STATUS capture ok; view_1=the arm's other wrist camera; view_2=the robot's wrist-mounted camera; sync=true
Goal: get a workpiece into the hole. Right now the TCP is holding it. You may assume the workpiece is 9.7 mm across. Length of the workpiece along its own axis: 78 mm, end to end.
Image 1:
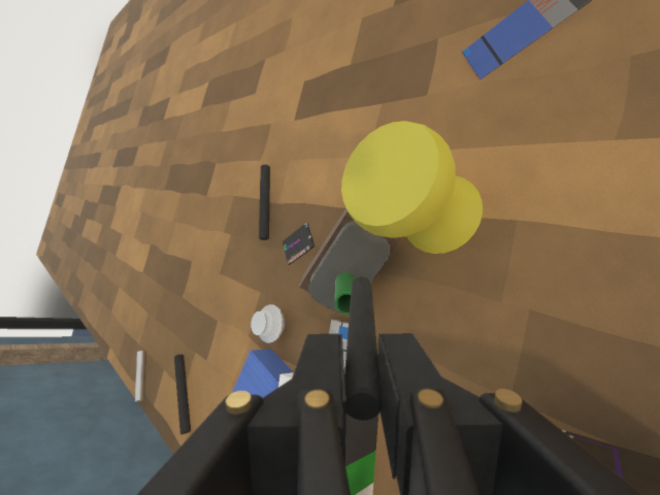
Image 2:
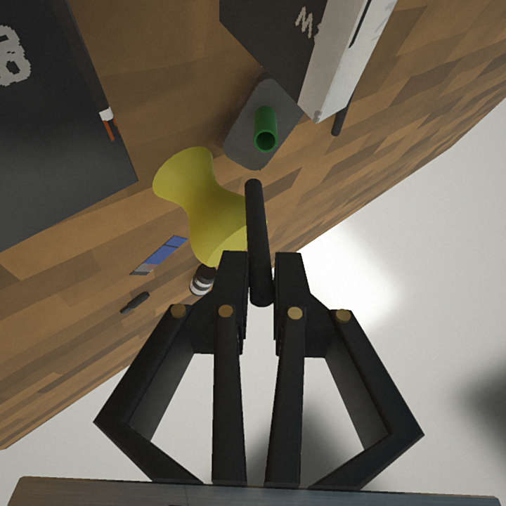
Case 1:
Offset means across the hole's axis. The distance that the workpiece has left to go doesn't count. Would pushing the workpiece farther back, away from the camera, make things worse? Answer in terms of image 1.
No
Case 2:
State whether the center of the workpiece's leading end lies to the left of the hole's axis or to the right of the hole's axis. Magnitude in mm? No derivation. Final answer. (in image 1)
8 mm right
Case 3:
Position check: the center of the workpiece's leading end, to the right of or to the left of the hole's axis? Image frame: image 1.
right
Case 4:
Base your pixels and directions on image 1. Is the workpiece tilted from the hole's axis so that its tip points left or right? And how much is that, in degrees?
4 deg right
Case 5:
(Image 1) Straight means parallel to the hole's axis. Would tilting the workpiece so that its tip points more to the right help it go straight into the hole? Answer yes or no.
no
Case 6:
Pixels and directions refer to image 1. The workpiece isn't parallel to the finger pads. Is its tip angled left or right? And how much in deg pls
5 deg right
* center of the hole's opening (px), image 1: (346, 303)
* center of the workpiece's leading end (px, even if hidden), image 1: (361, 285)
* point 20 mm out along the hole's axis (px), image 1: (347, 320)
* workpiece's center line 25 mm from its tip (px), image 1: (361, 309)
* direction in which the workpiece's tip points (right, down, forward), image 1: [0.08, -0.25, 0.97]
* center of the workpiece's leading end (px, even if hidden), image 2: (253, 185)
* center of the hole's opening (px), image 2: (265, 141)
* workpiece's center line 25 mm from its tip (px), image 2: (255, 213)
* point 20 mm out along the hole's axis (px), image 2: (265, 159)
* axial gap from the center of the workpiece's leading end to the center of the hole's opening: 17 mm
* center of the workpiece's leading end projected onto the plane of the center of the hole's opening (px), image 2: (253, 168)
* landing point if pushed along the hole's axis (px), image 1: (359, 273)
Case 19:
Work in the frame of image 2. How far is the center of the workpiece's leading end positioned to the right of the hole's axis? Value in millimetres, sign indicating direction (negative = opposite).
-7
